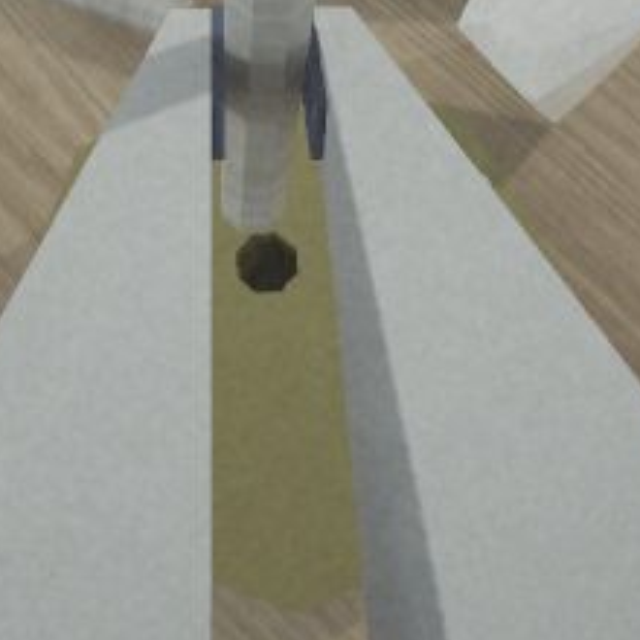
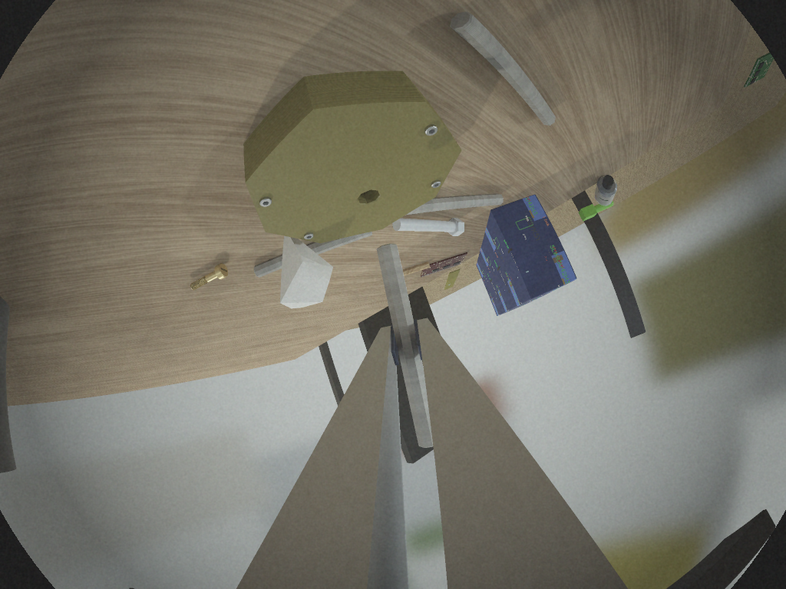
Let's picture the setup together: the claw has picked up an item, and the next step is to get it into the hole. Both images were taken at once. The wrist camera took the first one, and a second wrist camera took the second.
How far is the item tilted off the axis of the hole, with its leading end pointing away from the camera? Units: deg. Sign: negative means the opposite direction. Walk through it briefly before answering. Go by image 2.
If it were straight, the item would be seen about 68° from end-on
It's seen about 75° from end-on
Its rear end leans 75 - 68 = 7° away from the camera, so its leading end points towards the camera
So: -7

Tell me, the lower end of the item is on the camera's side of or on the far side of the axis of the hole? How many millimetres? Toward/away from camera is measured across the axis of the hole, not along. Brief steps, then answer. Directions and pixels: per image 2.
Image 2: leading end at [386, 246], hole at [368, 197]
Image 1: leading end at [251, 204], hole at [266, 262]
Let g be the gap along the axis, d the offset away from image 2's camera, and s the offset to the right in image 2
s ≈ -0.1 mm
In image 2 it looks 20.6 mm out along the axis: 0.84 g + 0.54 d = 20.6
In image 1 it looks 7.8 mm out along the axis: 0.23 g + 0.9 d + 0.37 s = 7.8
Solving: g = 22.6 mm, d = 2.9 mm
So: far side, 2.9 mm

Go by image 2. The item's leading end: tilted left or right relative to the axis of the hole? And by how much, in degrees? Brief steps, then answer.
Leading end at [386, 246]
50 mm back along its center line: [413, 371]
If it were straight, that would be at [430, 368]
The difference has a component of 17.5 px left
At about 2.66 px/mm, that's 17.5 / 2.66 = 6.6 mm
Its rear end leans asin(6.6 / 50) = 8° that way, so its leading end points right
So: right, 8°
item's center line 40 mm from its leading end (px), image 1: [264, 50]
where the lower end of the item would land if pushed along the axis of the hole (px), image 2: [369, 200]
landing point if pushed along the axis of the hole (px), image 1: [267, 244]
